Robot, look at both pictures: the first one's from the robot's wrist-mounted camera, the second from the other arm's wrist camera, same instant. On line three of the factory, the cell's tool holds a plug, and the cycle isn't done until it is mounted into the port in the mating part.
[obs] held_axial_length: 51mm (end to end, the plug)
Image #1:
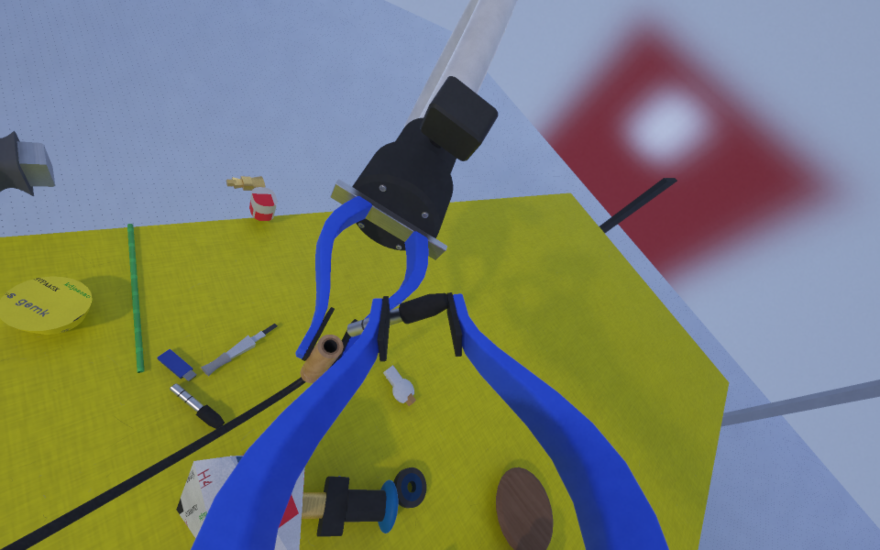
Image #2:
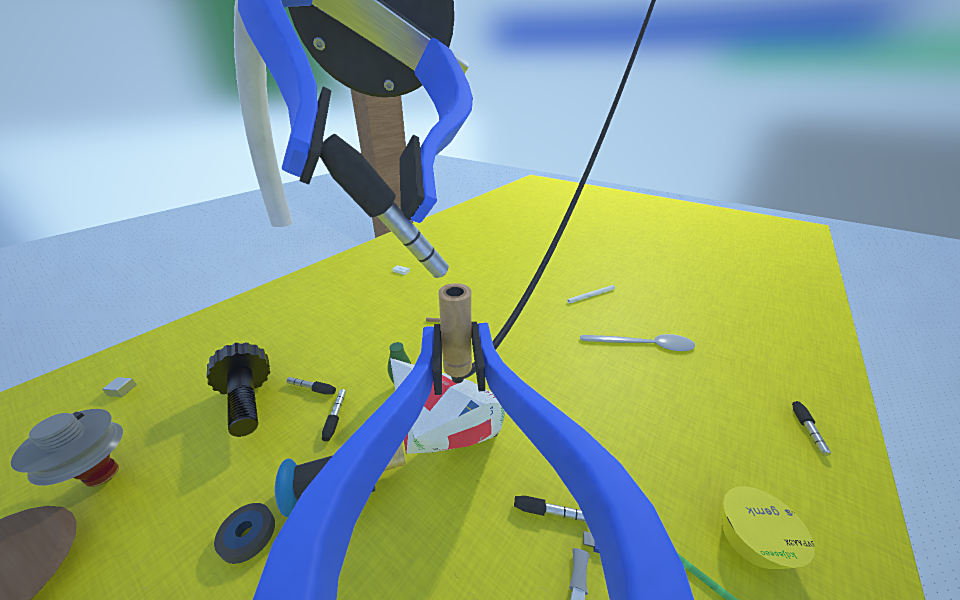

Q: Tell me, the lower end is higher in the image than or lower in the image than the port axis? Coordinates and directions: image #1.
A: Higher
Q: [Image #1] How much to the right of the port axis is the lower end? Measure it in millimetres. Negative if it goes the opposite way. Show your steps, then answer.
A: Lower end at (349, 330), port at (330, 346)
Gap along the axis ≈ 11.4 mm
Pushed straight in, it lands at (342, 340)
Its miss has a component of 10.7 px to the right
Scale that way ≈ 2.07 px/mm
Offset = 10.7 / 2.07 = 5.2 mm
So: 5.2
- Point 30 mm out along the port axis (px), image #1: (350, 318)
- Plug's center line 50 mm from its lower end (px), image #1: (445, 300)
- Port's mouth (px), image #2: (454, 291)
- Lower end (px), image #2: (442, 272)
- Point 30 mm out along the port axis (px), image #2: (452, 212)
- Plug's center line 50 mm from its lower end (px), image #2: (327, 143)
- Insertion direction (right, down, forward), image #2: [0.00, 0.83, 0.55]
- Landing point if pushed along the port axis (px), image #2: (444, 300)
